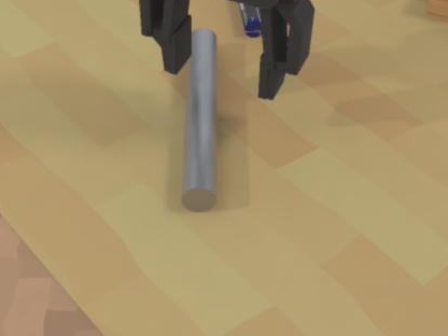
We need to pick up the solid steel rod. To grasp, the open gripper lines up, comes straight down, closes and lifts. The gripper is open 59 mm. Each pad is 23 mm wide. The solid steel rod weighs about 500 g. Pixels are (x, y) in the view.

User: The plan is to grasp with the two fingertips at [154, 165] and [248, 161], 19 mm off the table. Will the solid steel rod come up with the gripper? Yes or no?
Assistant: No
